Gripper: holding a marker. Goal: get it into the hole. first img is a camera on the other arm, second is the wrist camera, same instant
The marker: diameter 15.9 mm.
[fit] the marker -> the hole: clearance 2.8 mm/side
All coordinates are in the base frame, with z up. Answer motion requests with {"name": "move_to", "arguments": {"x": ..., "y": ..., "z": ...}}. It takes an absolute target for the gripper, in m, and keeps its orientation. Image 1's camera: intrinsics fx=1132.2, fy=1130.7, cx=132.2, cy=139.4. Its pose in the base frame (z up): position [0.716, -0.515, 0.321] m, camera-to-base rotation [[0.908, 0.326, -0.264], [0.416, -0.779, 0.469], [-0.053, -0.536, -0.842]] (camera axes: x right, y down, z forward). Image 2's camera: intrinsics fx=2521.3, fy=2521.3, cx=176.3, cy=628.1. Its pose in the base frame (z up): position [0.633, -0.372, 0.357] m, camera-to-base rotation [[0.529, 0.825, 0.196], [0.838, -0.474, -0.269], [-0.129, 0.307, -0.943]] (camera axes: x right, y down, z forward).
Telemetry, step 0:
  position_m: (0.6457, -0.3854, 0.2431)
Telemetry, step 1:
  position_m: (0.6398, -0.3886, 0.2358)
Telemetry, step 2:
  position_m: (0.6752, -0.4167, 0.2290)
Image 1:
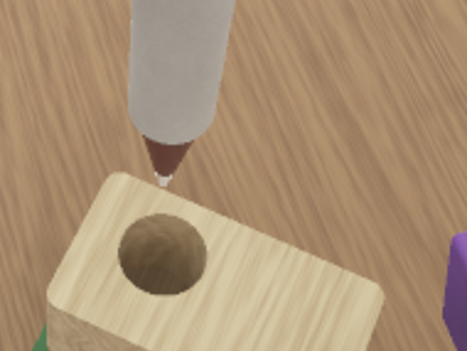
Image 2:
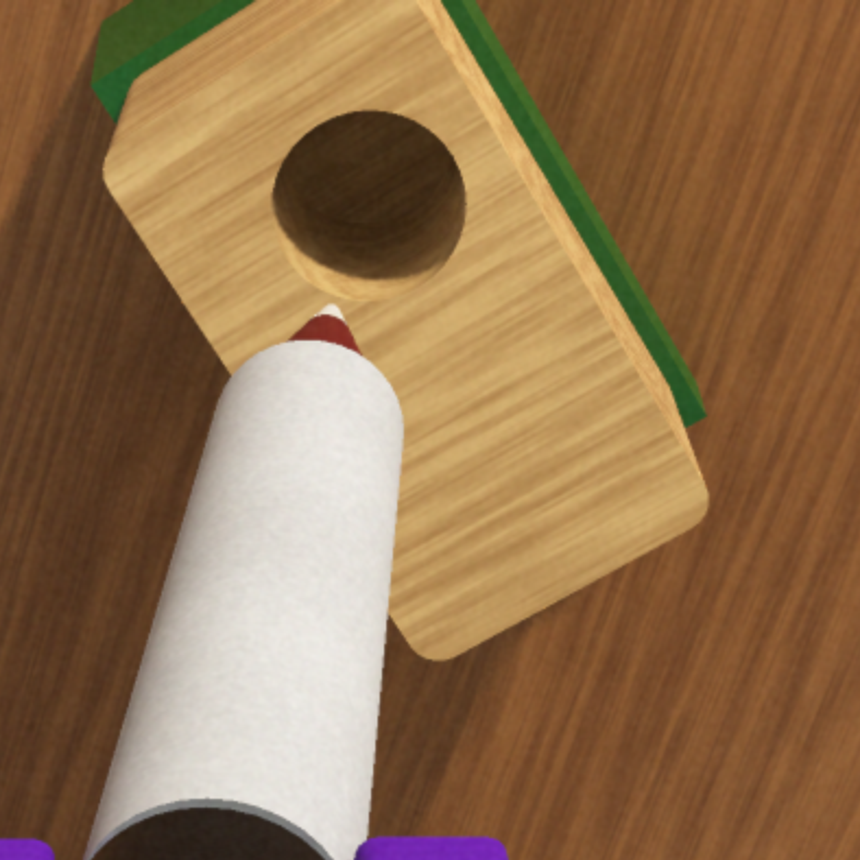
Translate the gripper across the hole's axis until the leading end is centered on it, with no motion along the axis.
{"name": "move_to", "arguments": {"x": 0.6777, "y": -0.4136, "z": 0.2287}}

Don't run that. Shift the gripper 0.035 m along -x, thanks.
{"name": "move_to", "arguments": {"x": 0.6402, "y": -0.4167, "z": 0.2290}}
